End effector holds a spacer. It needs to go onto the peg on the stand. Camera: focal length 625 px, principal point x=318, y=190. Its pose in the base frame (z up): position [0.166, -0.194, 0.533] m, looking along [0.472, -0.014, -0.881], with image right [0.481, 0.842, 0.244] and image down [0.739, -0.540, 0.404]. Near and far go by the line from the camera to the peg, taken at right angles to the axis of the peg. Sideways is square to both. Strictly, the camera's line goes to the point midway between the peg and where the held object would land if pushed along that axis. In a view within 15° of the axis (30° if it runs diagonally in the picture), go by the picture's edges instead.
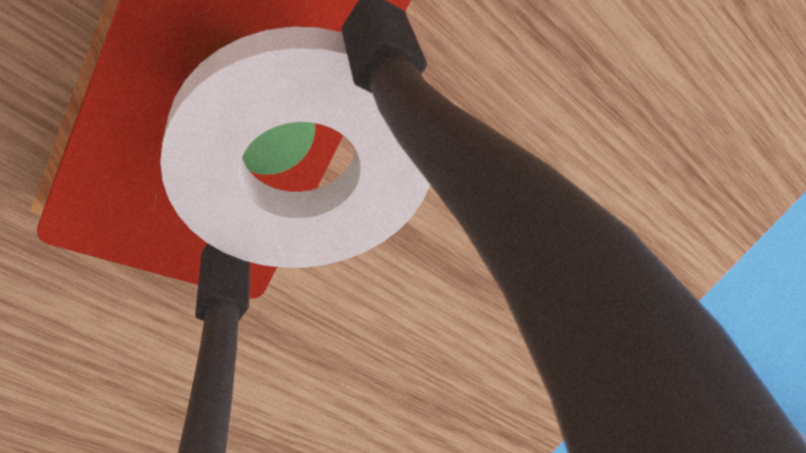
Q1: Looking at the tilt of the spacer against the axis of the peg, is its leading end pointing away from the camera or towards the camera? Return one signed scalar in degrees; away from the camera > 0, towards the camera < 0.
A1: -9.0

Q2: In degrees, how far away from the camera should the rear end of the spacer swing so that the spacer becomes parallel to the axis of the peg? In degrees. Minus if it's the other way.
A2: -9.0

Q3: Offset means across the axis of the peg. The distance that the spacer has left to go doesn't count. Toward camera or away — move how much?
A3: 3.1 mm toward the camera.

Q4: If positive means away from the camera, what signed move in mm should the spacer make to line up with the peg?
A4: -3.1 mm

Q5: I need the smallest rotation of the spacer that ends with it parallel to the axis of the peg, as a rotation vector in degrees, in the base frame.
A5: [-16, -8, 0]

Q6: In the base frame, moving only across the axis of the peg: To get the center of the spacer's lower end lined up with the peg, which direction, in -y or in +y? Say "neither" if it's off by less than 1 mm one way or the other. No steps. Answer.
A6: -y

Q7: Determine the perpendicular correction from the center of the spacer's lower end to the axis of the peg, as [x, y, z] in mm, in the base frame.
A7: [-3.3, -3.5, 0.0]

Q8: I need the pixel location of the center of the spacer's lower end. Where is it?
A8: x=298, y=147

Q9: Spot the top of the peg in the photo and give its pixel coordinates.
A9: x=269, y=131

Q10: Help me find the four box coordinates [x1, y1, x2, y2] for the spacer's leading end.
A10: [166, 26, 426, 240]

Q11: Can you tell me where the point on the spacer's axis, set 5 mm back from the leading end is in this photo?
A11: x=299, y=161

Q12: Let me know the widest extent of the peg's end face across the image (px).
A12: 93 px

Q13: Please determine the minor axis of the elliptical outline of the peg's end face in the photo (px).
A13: 87 px

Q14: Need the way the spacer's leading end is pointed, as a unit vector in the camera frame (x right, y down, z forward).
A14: [-0.07, -0.63, 0.77]

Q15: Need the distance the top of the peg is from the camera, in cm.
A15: 14.2 cm

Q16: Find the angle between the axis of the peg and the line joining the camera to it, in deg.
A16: 21.3 deg

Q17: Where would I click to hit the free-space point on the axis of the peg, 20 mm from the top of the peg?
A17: x=287, y=163

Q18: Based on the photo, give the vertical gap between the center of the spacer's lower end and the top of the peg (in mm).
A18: 8.5 mm

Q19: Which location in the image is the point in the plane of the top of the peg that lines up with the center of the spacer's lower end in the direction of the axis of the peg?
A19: x=290, y=134

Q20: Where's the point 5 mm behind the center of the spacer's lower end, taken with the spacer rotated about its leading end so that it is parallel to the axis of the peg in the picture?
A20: x=303, y=155

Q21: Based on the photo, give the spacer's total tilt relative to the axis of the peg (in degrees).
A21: 17.7 deg
